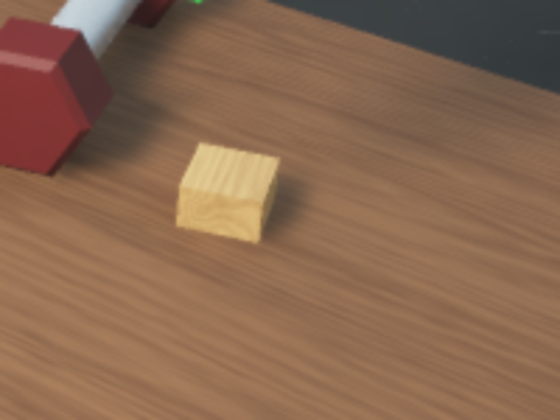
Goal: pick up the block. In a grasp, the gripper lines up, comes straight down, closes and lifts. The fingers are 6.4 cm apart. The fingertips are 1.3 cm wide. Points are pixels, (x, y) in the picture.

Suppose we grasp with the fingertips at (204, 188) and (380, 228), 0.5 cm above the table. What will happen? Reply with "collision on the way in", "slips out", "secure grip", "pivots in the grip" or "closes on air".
collision on the way in
